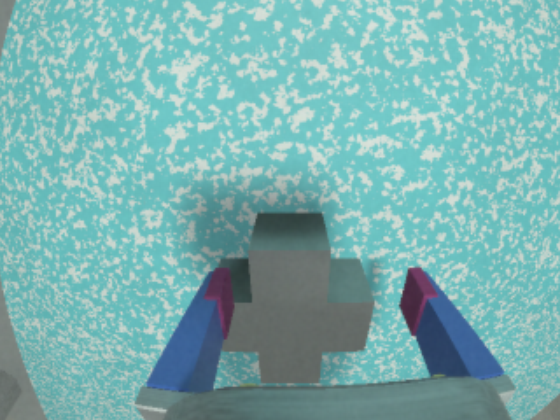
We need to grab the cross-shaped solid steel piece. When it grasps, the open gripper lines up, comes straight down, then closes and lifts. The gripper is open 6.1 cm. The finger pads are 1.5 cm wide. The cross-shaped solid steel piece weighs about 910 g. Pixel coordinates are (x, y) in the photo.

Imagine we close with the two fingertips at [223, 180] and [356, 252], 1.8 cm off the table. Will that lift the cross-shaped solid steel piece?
No.
